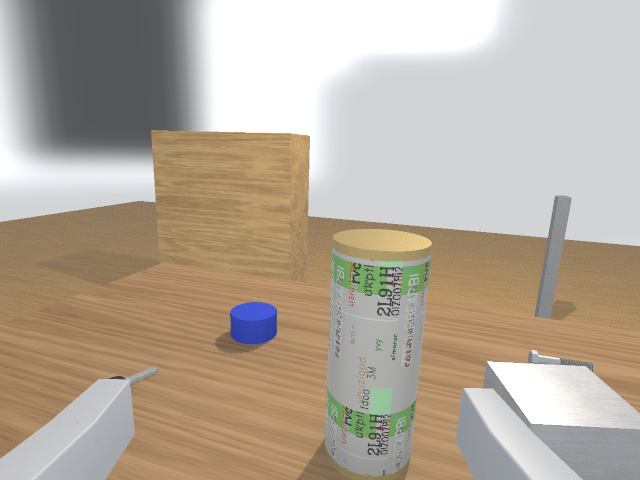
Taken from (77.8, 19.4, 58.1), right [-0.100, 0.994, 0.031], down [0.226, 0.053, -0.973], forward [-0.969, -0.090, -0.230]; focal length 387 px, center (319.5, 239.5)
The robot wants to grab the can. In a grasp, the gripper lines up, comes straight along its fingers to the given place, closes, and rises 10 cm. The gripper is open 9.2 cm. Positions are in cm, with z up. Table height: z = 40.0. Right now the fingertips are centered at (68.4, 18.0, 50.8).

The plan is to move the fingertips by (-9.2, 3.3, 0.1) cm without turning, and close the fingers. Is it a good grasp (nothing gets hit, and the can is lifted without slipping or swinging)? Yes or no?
No

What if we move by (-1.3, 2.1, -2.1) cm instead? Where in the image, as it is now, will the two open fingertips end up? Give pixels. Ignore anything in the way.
(223, 445) and (508, 452)

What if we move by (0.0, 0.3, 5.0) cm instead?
(129, 236) and (494, 246)
